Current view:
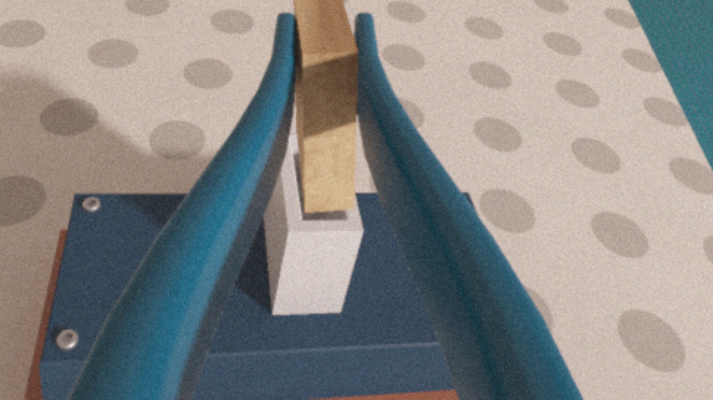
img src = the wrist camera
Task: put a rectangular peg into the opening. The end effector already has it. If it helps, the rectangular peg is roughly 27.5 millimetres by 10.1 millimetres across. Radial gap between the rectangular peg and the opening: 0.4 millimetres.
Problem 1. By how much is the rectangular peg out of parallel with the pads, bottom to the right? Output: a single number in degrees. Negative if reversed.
0
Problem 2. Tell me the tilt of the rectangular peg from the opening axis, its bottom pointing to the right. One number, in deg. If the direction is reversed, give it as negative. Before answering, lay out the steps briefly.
Bottom at (323, 167)
30 mm back along its center line: (322, 49)
If it were straight, that would be at (346, 60)
The difference has a component of 25.6 px to the left
At about 4.98 px/mm, that's 25.6 / 4.98 = 5.1 mm
Its top leans asin(5.1 / 30) = 10° that way, so its bottom points to the right
Answer: 10
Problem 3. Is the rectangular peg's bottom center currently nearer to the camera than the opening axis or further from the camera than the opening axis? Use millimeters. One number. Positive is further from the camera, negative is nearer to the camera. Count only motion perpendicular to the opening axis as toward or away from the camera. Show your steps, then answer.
Bottom at (323, 167), opening at (316, 175)
Gap along the axis ≈ 23.6 mm
Pushed straight in, it lands at (307, 237)
Its miss has a component of 62.2 px nearer to the camera
Scale that way ≈ 3.06 px/mm
Offset = 62.2 / 3.06 = 20.3 mm
Answer: -20.3
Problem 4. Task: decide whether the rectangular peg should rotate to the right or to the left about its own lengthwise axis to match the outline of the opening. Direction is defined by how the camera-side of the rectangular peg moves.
Right
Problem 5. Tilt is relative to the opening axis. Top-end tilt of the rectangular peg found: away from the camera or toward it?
The top end is tilted 5° away from the camera.
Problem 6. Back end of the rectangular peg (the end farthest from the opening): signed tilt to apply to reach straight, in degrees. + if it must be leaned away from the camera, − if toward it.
-5°
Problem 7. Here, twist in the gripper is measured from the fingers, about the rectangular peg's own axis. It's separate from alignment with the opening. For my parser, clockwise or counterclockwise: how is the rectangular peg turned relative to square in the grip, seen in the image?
counterclockwise
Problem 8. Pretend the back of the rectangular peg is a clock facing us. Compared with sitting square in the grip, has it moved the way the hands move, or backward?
It has moved backward, 6°.
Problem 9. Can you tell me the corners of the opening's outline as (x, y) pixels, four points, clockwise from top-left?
(290, 137), (328, 137), (345, 218), (302, 218)
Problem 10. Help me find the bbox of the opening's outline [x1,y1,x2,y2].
[290, 137, 345, 218]
